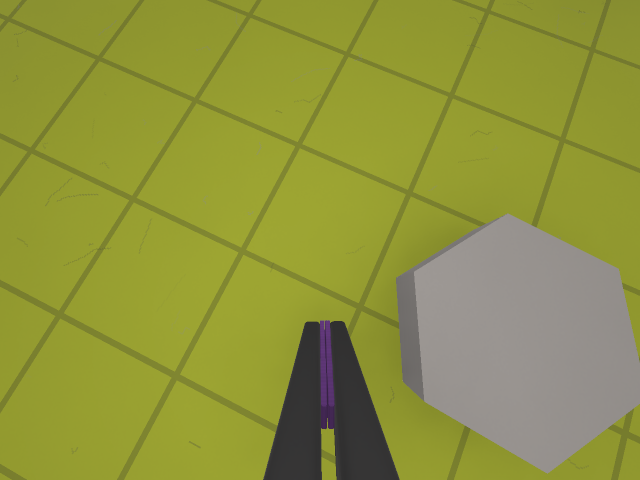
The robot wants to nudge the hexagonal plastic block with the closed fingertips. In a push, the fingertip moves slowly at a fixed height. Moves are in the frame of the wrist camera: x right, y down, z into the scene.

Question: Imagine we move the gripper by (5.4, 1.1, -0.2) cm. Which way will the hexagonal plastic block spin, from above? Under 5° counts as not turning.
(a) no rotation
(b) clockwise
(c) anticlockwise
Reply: c

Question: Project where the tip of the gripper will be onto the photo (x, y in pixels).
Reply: (504, 369)

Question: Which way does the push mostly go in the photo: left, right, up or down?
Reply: right

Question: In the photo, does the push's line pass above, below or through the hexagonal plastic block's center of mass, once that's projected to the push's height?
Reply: Below it
